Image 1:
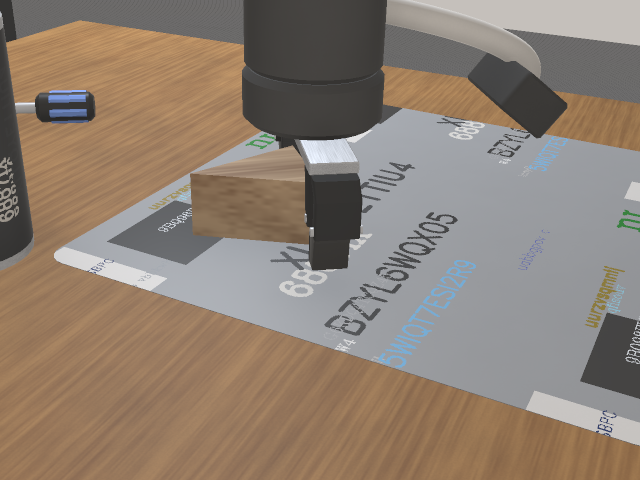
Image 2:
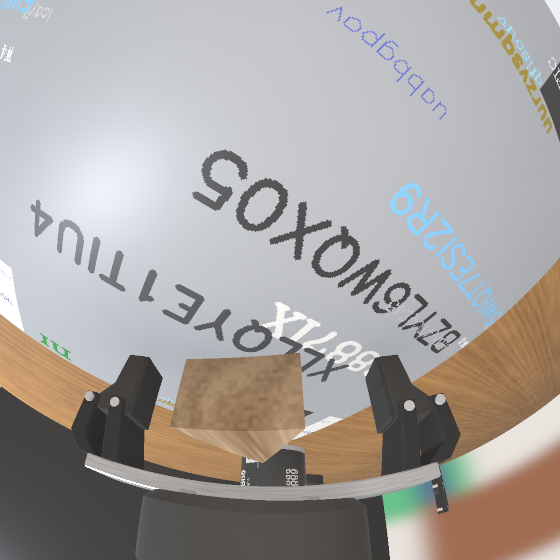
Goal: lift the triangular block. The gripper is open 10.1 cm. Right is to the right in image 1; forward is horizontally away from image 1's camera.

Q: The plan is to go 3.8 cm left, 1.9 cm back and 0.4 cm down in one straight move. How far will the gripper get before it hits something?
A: All the way
